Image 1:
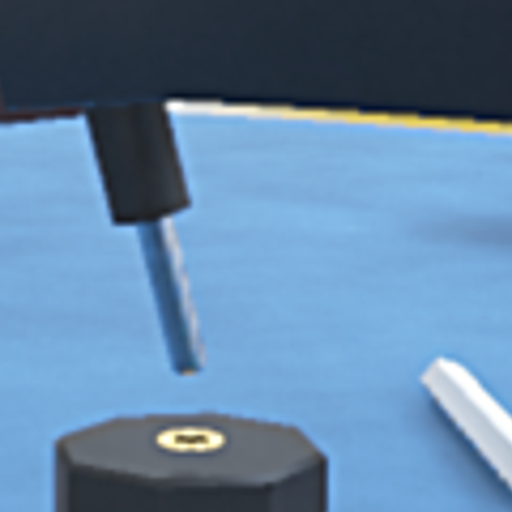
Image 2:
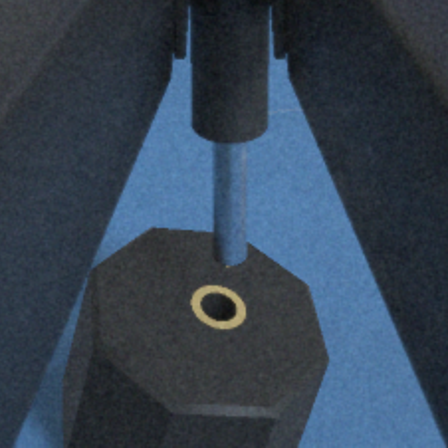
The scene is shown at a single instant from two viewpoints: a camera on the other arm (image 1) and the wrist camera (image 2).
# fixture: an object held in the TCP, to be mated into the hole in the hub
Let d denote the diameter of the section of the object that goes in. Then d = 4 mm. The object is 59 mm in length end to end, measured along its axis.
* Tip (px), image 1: (190, 370)
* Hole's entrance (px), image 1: (190, 440)
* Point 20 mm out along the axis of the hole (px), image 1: (191, 258)
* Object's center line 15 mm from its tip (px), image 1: (158, 239)
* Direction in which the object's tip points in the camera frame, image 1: [0.24, 0.90, 0.36]
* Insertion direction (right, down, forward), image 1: [0.01, 0.96, 0.29]
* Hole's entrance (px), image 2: (218, 307)
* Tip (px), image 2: (229, 258)
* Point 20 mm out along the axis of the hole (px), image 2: (258, 176)
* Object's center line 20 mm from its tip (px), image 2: (229, 107)
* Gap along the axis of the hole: 7.9 mm
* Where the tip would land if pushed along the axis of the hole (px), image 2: (214, 308)
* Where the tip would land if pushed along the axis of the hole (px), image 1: (190, 441)
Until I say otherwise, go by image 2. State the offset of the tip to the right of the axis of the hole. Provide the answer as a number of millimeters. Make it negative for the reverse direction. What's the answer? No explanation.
-0.4
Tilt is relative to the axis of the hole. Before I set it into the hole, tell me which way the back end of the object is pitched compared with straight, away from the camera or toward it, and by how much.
Away from the camera by 3°
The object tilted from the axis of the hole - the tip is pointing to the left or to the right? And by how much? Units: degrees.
14° right
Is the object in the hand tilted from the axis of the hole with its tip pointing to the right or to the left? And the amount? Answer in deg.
14° right
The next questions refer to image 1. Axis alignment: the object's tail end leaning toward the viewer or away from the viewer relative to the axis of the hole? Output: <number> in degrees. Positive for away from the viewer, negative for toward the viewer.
-6
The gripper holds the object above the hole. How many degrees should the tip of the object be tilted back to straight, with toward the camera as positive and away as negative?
+6°
